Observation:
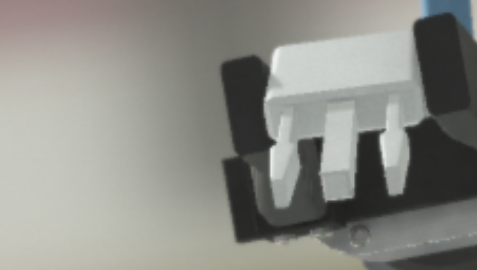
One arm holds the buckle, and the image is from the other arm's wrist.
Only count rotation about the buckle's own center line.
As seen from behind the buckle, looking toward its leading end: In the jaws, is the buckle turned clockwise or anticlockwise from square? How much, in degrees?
Anticlockwise, 5 degrees

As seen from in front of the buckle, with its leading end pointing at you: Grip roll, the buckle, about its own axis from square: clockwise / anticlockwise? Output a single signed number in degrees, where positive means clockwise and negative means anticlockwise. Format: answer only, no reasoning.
5

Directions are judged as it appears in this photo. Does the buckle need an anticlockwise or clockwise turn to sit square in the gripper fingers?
Anticlockwise

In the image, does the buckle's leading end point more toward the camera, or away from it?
Toward
